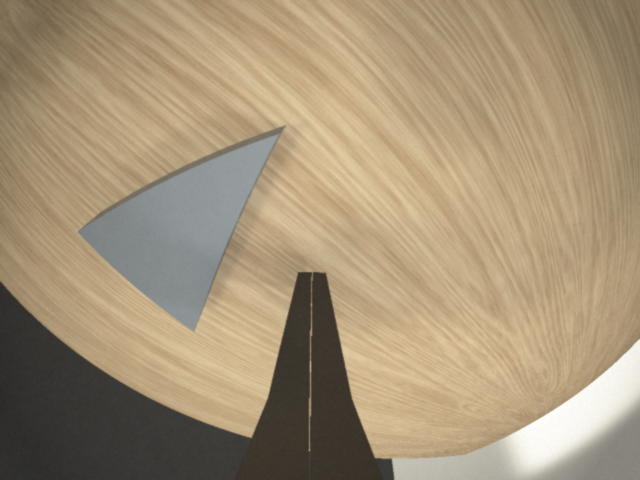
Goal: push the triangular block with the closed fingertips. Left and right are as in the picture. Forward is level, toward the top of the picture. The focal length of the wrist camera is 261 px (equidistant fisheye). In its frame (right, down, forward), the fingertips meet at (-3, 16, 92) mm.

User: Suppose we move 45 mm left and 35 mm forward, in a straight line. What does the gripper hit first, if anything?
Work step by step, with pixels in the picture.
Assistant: Path of the gripper's tip: (311, 285) to (168, 199)
Height above the table: 5 mm to 5 mm
After 24 mm, a finger hits the triangular block at (225, 248).
Answer: The triangular block

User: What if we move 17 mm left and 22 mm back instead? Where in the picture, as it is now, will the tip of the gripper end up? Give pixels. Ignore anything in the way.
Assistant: (272, 323)

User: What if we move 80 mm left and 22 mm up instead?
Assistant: (102, 314)

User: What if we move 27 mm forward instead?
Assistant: (310, 219)

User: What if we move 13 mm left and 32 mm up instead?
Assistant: (263, 362)
